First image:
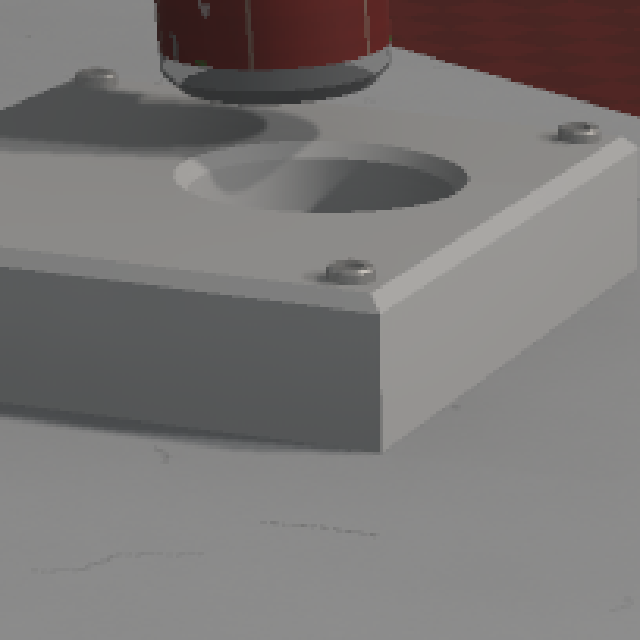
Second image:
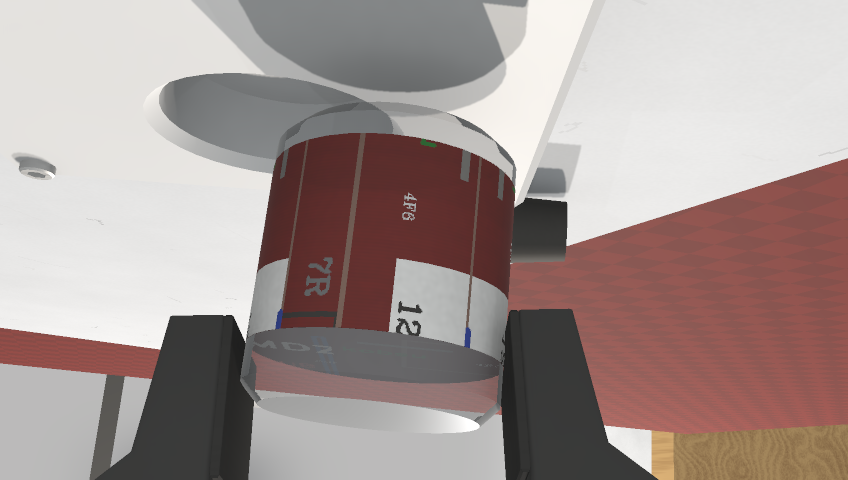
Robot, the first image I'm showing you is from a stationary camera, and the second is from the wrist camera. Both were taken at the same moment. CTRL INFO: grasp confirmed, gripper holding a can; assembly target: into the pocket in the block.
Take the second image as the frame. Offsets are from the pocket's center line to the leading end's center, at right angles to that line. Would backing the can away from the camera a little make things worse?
No
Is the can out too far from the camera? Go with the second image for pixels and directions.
No
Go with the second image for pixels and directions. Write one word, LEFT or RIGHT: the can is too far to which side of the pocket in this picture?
RIGHT
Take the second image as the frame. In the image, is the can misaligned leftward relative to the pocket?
No
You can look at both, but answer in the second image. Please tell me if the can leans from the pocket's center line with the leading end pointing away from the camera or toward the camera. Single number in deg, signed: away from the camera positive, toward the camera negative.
+3
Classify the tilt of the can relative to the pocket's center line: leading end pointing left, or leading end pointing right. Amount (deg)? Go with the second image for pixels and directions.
right, 2 degrees
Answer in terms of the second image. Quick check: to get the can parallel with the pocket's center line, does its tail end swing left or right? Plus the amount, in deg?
right, 2 degrees
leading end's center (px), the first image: (277, 81)
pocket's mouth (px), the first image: (321, 175)
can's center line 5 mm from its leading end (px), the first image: (274, 39)
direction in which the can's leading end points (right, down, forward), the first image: [0.01, 0.92, 0.38]
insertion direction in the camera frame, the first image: [-0.05, 0.93, 0.37]
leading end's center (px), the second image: (398, 149)
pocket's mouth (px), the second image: (276, 131)
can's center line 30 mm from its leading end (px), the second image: (368, 416)
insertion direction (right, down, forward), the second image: [0.07, -0.96, 0.28]
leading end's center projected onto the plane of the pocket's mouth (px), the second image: (403, 99)
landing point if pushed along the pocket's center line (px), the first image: (278, 133)
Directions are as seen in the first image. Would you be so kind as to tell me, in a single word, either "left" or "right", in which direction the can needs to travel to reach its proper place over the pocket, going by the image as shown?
right
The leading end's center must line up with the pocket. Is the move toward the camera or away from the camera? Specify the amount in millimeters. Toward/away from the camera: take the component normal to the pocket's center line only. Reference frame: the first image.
toward, 20 mm
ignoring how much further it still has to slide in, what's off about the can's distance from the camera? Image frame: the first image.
it's too far
